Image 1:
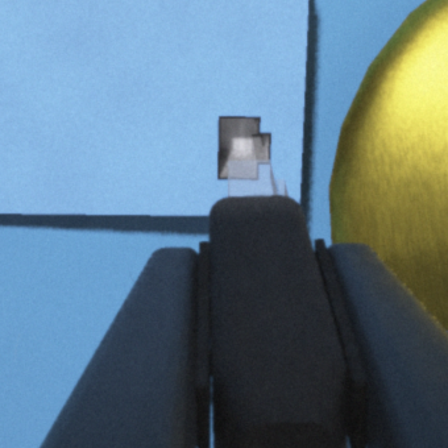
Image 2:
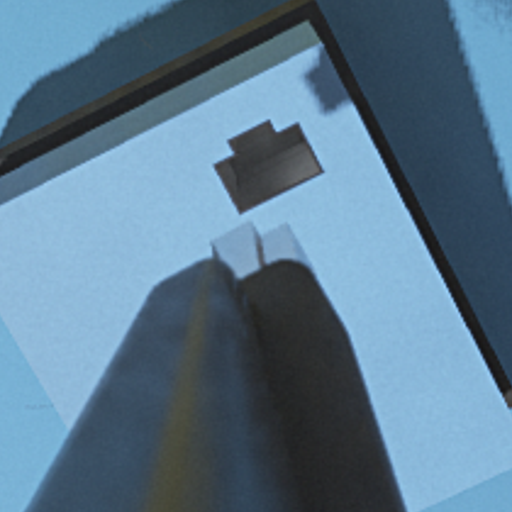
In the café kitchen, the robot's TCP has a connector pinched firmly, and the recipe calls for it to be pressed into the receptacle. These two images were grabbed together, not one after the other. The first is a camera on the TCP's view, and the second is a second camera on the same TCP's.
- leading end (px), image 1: (249, 194)
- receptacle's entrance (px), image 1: (238, 148)
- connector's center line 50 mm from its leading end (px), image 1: (281, 429)
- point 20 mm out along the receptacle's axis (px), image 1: (244, 192)
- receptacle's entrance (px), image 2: (268, 168)
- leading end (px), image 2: (255, 270)
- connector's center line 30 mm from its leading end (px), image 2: (279, 417)
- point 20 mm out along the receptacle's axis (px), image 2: (282, 222)
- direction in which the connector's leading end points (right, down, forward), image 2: [-0.01, -0.18, 0.98]
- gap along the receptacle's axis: 29.8 mm
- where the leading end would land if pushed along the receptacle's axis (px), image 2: (240, 181)
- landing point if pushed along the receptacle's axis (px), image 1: (240, 127)

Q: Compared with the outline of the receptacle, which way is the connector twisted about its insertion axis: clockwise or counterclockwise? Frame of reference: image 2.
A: It's twisted counterclockwise.

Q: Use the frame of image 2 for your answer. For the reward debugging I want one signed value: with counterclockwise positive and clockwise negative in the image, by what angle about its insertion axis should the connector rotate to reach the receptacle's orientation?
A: -2°

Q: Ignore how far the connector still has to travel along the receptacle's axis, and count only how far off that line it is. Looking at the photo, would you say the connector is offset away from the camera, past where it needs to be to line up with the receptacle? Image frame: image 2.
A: Yes

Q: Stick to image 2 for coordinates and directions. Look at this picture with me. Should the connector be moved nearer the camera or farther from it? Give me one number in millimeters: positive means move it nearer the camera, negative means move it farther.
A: +1.0 mm

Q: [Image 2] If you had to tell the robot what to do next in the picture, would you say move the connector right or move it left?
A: I'd say move it right.
